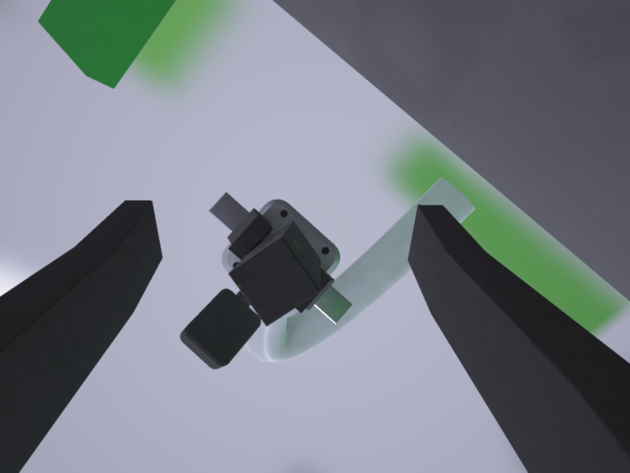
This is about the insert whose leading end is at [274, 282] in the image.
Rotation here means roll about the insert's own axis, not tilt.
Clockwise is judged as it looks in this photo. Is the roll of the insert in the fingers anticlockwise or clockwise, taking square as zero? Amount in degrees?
Clockwise, 14°
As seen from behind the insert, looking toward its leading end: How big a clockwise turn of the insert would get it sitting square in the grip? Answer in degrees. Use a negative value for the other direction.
14
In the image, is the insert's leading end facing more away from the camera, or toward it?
Toward
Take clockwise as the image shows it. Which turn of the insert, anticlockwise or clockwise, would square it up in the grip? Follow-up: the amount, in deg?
Anticlockwise, 14°
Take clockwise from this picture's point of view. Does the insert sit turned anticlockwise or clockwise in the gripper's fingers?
Clockwise
